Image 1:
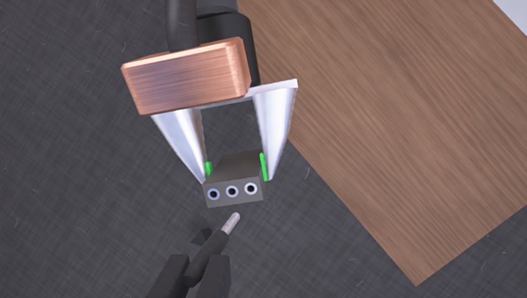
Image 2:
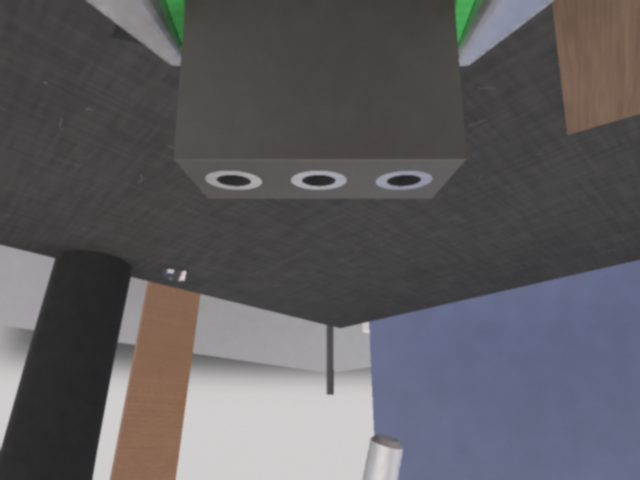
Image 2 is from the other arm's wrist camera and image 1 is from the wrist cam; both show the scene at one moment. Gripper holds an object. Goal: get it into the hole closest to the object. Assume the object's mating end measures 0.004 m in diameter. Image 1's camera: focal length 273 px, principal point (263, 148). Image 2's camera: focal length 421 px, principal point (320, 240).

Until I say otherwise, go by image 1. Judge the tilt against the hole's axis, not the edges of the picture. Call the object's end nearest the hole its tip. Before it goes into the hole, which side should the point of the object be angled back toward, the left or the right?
It should be angled back toward the left.

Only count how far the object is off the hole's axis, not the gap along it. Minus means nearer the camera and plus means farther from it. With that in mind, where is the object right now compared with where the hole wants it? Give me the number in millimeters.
+1.1 mm

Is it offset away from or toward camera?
Away

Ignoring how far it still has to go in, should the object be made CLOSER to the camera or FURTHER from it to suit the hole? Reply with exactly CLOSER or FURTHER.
CLOSER

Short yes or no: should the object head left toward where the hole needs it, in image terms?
No

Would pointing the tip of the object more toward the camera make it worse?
Yes
